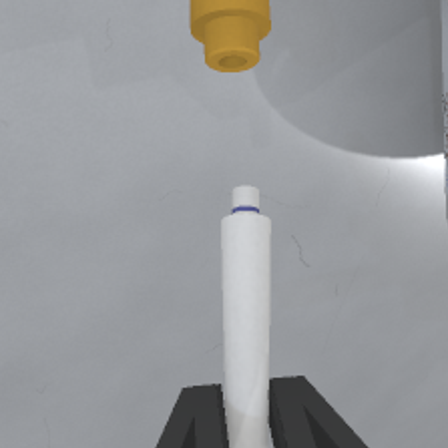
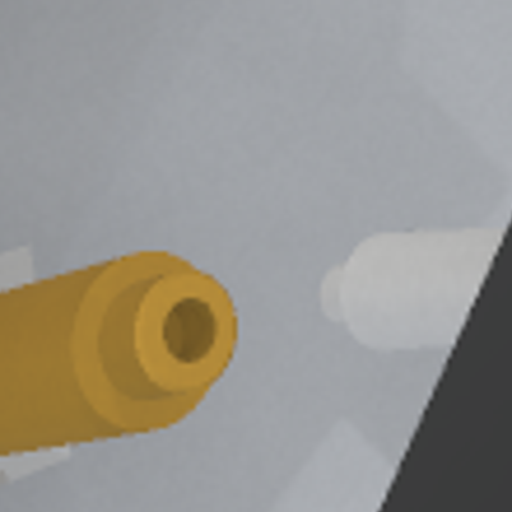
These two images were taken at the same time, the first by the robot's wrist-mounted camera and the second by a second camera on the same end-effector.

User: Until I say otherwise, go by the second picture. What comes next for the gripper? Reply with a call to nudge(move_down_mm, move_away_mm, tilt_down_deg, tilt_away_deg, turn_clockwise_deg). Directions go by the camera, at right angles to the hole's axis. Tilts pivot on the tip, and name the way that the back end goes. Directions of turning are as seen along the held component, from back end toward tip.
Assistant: nudge(0.0, 1.2, -5, 1, 0)
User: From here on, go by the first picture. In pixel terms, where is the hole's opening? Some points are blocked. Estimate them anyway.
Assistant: (232, 62)
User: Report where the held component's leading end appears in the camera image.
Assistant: (245, 190)
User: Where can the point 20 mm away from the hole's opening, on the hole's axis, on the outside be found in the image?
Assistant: (239, 190)
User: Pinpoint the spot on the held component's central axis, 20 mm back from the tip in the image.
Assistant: (246, 336)
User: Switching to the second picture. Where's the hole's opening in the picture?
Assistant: (190, 329)
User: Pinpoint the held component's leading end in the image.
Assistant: (343, 294)
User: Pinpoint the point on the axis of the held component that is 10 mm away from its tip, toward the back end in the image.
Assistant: (440, 287)
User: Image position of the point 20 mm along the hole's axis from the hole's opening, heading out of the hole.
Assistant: (355, 292)
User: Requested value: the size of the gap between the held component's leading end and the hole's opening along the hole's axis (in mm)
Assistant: 20
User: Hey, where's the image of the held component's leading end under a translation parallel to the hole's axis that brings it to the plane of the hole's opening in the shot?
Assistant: (175, 332)
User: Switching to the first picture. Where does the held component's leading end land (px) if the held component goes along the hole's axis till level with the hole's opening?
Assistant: (238, 59)
